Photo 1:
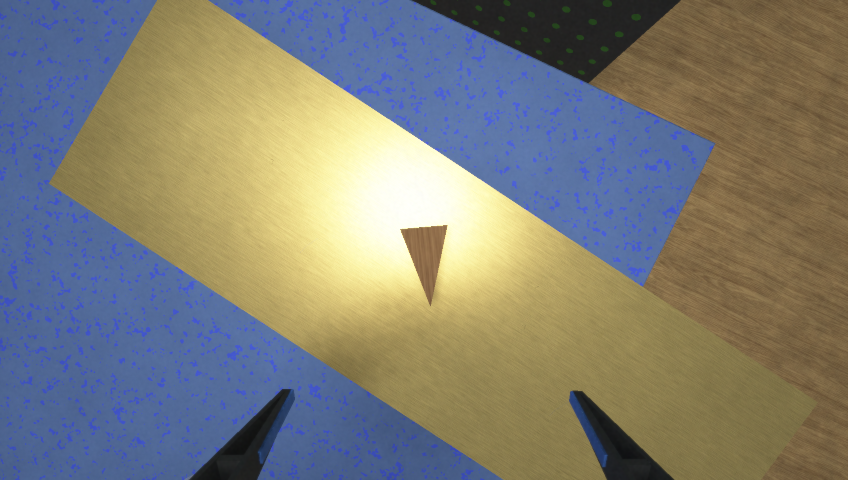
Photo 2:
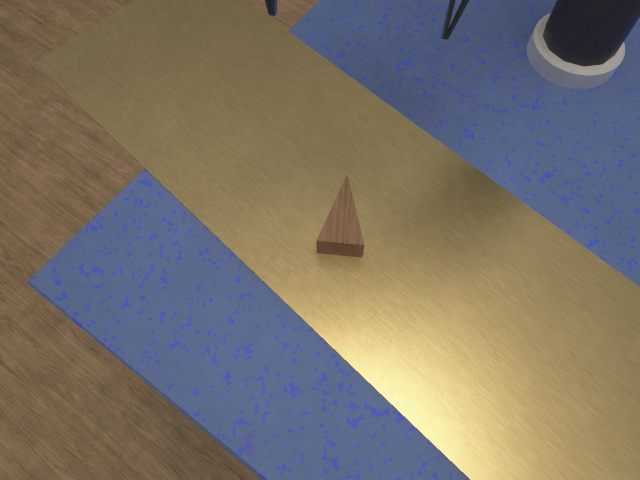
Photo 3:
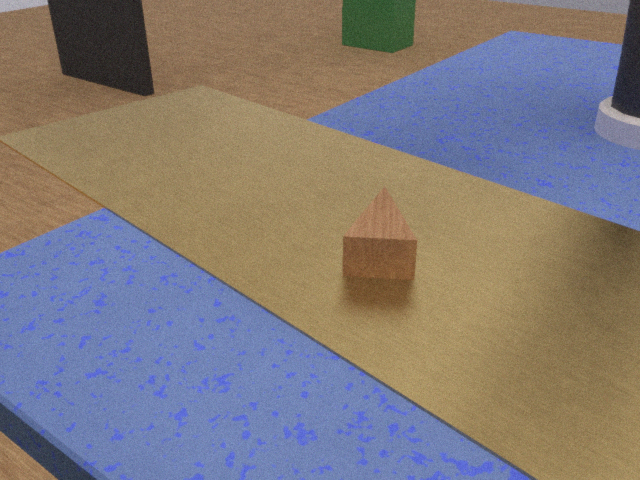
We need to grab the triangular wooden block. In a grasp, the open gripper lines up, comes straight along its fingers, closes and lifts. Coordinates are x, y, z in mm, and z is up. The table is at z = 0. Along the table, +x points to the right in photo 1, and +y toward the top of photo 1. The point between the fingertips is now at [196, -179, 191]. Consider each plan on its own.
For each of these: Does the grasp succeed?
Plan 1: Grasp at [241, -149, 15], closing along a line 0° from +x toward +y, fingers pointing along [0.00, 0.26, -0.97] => No.
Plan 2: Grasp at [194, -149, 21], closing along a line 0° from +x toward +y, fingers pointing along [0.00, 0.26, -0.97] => Yes.
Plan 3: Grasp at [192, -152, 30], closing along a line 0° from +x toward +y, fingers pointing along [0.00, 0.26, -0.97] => No.
